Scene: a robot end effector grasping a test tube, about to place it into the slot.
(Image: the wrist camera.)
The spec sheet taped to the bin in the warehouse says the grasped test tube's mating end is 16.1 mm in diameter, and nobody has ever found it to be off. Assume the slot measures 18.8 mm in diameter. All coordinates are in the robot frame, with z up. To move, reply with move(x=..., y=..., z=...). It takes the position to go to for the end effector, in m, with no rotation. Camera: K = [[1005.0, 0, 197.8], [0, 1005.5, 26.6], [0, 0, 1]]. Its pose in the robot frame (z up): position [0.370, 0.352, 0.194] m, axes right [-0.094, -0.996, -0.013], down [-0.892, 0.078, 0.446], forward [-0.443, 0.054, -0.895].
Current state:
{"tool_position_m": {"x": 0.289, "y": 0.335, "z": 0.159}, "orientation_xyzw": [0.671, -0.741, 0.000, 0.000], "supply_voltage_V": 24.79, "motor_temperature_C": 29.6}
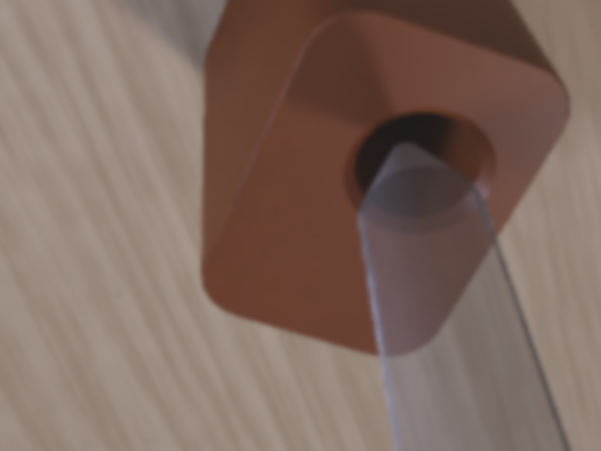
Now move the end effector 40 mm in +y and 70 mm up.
move(x=0.289, y=0.375, z=0.229)
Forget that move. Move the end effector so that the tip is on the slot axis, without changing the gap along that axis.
move(x=0.283, y=0.332, z=0.159)
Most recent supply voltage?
24.79 V
